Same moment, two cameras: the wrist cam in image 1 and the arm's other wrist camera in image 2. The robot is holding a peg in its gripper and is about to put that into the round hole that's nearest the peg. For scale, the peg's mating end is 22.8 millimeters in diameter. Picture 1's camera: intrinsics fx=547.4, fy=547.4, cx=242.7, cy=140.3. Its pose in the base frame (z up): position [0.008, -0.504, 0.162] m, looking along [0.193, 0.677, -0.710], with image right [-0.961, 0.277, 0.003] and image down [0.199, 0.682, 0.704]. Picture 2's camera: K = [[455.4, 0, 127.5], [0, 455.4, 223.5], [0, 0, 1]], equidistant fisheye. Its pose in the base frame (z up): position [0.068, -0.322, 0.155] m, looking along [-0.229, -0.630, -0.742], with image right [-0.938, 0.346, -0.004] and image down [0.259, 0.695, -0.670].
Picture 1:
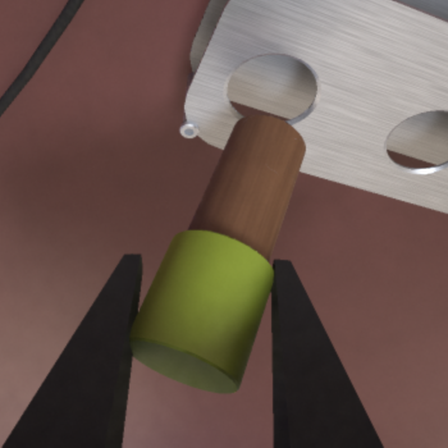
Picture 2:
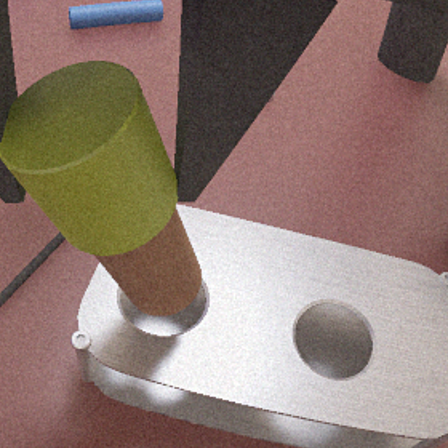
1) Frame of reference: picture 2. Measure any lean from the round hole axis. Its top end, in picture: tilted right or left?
left
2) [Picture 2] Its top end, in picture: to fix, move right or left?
right
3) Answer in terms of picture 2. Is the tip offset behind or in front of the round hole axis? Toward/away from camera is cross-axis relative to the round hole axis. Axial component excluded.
In front
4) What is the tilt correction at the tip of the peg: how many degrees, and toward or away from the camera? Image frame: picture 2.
11° toward the camera
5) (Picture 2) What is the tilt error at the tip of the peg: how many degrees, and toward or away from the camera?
11° away from the camera
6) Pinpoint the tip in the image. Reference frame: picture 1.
(270, 136)
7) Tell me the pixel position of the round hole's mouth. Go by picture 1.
(272, 93)
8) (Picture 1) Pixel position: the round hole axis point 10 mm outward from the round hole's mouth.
(273, 114)
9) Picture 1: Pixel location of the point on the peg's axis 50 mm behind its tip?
(213, 284)
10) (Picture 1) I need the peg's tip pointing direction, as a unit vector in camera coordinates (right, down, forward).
[0.32, -0.74, 0.59]
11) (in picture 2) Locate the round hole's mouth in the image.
(163, 295)
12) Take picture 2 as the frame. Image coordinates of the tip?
(165, 282)
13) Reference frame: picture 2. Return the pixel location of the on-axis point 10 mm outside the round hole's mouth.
(165, 278)
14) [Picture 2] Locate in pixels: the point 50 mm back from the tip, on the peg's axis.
(105, 180)
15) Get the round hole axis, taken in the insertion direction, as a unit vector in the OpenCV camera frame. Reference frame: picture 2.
[0.00, 0.67, 0.74]
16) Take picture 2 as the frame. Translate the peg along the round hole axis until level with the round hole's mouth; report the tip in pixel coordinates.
(162, 308)
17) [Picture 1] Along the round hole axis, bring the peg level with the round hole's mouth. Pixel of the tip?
(269, 104)
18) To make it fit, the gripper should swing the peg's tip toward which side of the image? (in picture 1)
Left
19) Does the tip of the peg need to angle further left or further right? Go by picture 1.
Further left
